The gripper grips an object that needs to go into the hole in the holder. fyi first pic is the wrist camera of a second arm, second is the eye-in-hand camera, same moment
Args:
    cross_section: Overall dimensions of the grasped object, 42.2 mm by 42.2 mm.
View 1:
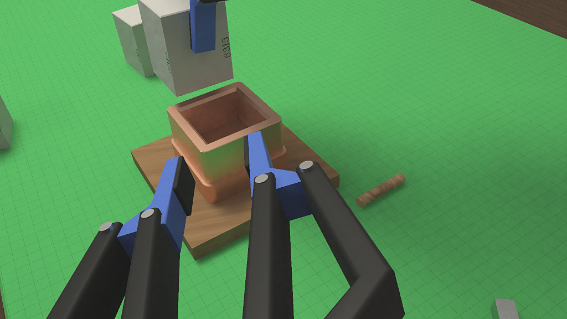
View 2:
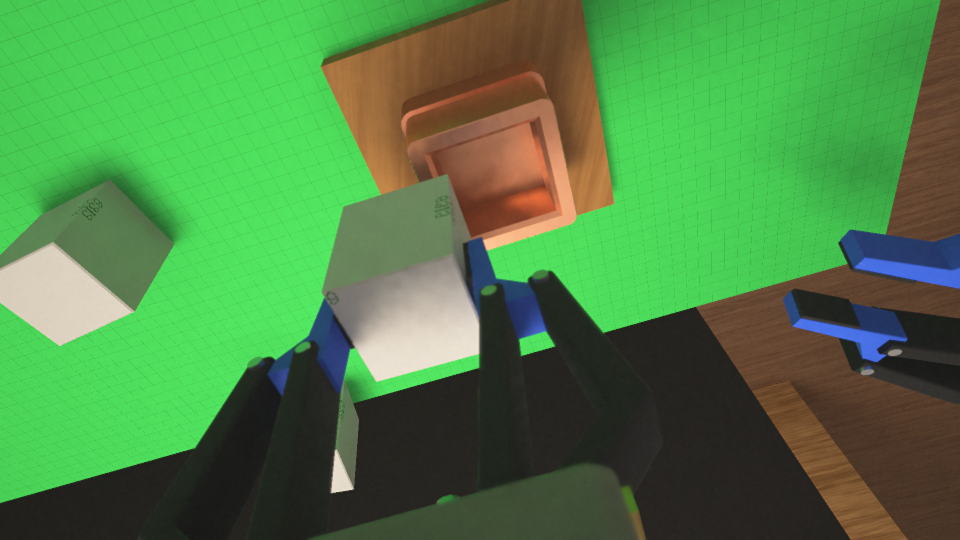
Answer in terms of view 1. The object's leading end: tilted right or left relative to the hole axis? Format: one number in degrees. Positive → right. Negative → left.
-1.0
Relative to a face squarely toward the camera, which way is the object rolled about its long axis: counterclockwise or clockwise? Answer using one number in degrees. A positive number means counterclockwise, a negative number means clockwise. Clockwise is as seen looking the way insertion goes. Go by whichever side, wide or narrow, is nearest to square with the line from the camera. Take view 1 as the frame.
+19.6
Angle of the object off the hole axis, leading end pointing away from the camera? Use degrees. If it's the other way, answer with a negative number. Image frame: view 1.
-2.3
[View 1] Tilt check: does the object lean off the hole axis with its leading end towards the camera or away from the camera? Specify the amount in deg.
2.3° towards
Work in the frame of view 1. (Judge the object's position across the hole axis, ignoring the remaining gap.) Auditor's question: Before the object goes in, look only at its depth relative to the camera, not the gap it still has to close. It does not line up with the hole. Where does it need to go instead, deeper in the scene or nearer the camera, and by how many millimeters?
Nearer the camera, 34.1 mm
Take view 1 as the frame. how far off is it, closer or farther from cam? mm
farther, 34.1 mm
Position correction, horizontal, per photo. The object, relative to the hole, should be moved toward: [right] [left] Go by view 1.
Right
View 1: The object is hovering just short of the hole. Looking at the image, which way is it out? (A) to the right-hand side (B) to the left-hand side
B
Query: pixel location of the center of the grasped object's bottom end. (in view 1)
(192, 75)
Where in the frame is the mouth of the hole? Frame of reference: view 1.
(222, 113)
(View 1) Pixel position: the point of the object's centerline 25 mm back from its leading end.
(187, 42)
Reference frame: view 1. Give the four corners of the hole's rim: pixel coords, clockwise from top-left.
(180, 109), (235, 88), (266, 117), (207, 141)
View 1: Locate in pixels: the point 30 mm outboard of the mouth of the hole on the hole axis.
(216, 74)
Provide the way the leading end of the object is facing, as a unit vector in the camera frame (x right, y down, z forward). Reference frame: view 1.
[0.04, 0.79, 0.62]
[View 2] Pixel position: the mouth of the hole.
(497, 186)
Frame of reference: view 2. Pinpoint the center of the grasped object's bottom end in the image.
(414, 233)
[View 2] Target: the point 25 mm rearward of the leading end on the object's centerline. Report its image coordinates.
(413, 270)
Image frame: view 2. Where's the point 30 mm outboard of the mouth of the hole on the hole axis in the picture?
(508, 225)
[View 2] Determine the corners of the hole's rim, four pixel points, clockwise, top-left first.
(430, 157), (535, 122), (557, 212), (463, 242)
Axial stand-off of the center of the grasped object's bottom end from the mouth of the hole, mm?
11.8 mm
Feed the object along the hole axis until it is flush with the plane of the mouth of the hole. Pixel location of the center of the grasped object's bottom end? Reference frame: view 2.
(414, 218)
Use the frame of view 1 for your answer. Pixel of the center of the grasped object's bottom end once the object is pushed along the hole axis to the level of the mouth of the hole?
(195, 89)
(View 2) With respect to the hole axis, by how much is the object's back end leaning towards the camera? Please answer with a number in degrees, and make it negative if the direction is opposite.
+1.4
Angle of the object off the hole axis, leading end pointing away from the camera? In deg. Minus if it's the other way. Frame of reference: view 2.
+1.4
